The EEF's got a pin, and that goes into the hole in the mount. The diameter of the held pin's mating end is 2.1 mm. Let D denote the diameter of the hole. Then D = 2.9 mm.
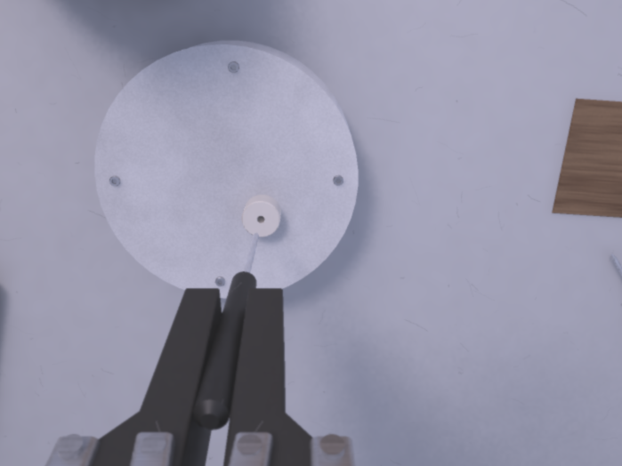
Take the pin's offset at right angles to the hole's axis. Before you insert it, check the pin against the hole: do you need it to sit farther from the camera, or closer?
Farther
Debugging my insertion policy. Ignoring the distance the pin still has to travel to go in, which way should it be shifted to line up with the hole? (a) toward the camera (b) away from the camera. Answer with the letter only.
b
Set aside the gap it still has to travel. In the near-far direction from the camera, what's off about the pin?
It's too near the camera.
